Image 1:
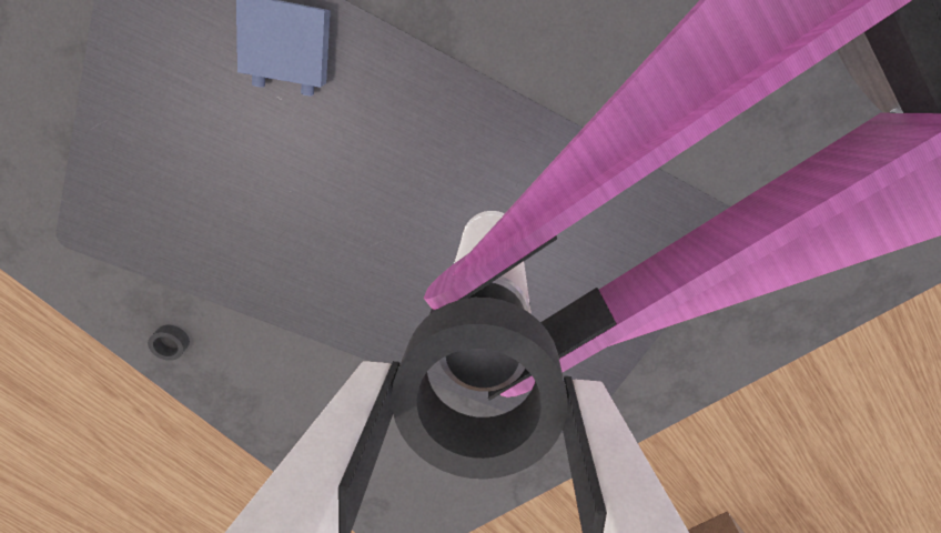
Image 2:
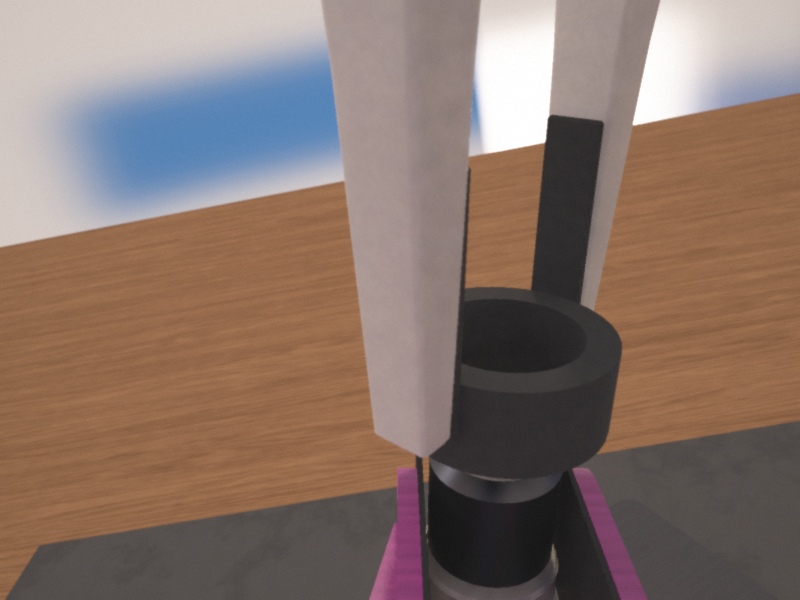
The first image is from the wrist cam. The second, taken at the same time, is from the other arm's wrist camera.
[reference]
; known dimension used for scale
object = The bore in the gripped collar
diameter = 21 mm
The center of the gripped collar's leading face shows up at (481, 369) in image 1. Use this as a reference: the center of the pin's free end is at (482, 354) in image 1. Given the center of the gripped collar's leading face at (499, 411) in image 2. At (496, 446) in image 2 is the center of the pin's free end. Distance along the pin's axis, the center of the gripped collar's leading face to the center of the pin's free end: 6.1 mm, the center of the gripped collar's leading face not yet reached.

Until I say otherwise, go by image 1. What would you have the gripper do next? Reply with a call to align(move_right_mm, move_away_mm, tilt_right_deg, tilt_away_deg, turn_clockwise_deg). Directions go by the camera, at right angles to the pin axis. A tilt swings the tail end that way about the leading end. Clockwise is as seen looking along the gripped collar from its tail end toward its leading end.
align(0.0, 0.0, 0, 0, 0)
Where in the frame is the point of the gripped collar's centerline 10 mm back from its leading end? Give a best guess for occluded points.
(479, 397)
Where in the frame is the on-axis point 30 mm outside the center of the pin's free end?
(475, 448)
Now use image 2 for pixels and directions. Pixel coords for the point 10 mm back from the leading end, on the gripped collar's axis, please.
(504, 348)
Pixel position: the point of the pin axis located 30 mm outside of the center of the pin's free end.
(511, 250)
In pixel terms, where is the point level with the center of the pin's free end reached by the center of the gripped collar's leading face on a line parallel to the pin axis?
(496, 446)
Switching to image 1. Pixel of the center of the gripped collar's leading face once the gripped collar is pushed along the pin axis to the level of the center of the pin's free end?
(482, 354)
